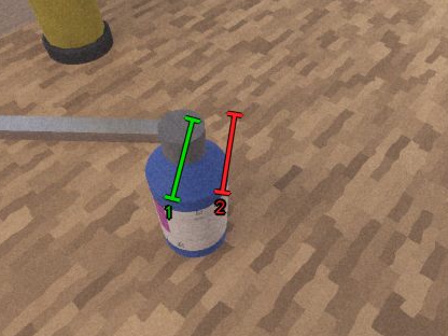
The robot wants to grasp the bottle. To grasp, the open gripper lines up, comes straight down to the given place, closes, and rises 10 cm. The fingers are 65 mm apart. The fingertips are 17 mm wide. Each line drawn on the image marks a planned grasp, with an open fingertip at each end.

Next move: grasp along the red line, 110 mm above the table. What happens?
The fingers miss it, and close on air.
